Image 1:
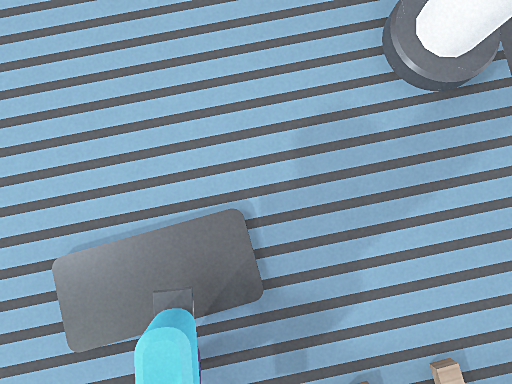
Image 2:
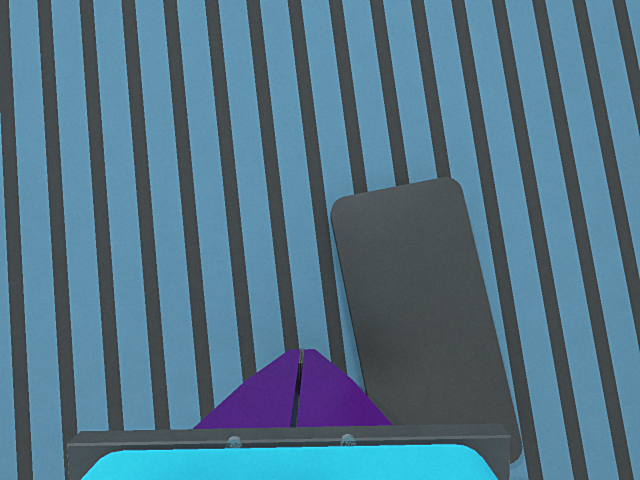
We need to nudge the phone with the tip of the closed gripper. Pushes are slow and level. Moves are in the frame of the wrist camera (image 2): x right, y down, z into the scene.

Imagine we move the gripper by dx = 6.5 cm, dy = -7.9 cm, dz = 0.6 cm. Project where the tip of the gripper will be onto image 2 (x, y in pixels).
(419, 218)

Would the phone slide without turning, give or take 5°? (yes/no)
no
